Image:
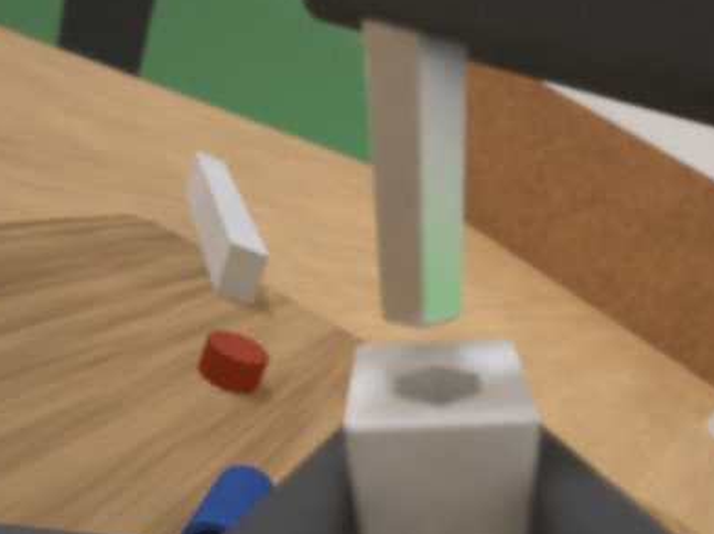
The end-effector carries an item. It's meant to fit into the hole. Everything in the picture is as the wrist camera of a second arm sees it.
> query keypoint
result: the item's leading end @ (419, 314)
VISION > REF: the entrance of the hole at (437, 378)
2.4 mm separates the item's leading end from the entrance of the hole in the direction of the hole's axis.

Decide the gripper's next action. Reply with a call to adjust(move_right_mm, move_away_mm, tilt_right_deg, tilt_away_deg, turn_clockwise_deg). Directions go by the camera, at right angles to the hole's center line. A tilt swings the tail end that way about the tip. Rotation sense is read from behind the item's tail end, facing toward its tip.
adjust(1.4, -8.8, -1, 0, 4)
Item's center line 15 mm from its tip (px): (415, 130)
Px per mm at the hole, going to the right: 11.8
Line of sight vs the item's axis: 70°
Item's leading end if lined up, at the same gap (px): (437, 351)
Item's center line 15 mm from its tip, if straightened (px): (411, 130)
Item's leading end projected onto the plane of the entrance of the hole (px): (420, 338)
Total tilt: 1°
